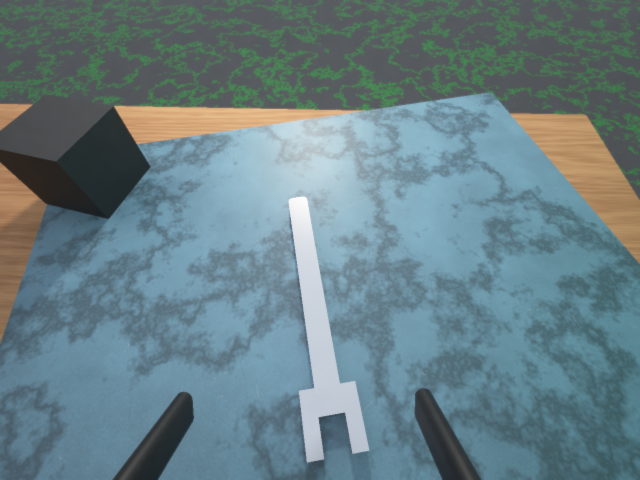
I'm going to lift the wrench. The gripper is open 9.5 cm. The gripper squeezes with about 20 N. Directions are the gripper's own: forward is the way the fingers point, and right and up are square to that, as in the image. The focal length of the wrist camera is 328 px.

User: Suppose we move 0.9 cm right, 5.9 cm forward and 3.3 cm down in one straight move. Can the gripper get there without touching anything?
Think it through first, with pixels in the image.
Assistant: Path of the gripper's tip: [303, 404] to [325, 397]
Height above the table: 6.0 cm to -0.6 cm
After 5.9 cm, a finger hits the table at [409, 405].
Answer: No.

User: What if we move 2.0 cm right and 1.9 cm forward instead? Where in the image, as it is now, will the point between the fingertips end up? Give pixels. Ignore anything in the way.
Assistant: [346, 380]

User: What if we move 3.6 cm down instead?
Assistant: [305, 479]

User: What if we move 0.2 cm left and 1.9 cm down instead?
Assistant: [301, 445]
